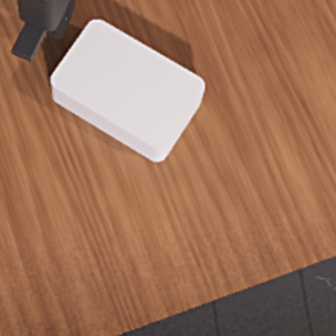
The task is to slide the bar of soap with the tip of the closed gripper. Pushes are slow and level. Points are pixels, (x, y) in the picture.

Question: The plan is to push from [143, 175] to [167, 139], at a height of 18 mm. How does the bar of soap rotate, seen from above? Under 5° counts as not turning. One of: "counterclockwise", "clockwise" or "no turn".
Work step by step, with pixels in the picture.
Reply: In the picture, it goes mostly up.
The center of mass is at [126, 90]. Projected to the push's height, it's at [127, 86].
The push's line passes right of the center of mass.
Pushing up, right of the center of mass, turns it counterclockwise.
Answer: counterclockwise
